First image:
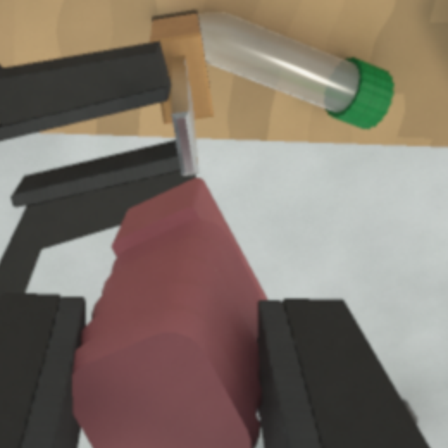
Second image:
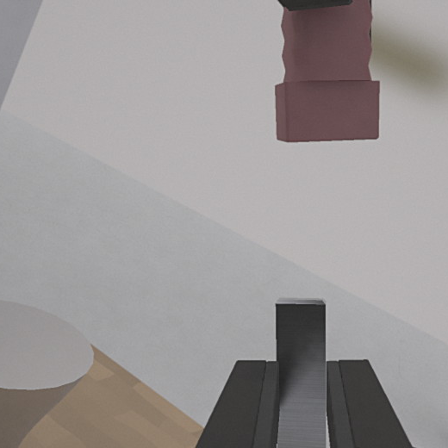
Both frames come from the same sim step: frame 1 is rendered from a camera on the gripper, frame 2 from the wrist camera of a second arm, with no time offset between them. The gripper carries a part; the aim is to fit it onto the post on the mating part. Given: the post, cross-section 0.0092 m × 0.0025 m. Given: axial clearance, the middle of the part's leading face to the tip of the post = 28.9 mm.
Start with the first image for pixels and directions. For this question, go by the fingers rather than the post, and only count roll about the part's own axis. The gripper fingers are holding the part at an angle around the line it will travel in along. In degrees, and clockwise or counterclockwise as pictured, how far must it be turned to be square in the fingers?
28 degrees, clockwise

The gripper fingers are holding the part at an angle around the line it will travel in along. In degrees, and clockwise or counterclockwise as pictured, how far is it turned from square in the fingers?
28 degrees, counterclockwise

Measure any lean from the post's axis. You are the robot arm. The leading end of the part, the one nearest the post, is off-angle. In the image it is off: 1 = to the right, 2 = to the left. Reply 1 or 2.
1

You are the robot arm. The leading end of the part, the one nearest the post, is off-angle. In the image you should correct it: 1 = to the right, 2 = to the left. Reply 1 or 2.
2

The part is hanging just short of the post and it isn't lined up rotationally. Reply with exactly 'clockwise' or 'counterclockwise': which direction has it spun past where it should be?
counterclockwise

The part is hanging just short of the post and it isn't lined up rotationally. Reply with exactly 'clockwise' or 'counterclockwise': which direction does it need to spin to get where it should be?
clockwise

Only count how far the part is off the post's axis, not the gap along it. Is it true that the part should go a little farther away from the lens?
No

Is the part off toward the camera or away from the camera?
away from the camera
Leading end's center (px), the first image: (197, 256)
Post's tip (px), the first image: (185, 145)
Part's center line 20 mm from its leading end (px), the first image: (175, 345)
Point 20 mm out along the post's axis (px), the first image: (187, 190)
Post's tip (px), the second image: (300, 298)
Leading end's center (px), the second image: (326, 139)
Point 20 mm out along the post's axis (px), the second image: (300, 190)
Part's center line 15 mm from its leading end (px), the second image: (325, 50)
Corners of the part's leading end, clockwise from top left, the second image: (275, 140), (360, 137), (380, 139), (286, 142)
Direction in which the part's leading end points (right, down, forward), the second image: [0.03, 0.97, 0.23]
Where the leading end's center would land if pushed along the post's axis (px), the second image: (326, 299)
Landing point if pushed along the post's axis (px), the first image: (192, 176)

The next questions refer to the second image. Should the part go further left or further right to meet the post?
left

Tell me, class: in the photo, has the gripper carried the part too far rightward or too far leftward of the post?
It has carried it too far rightward.
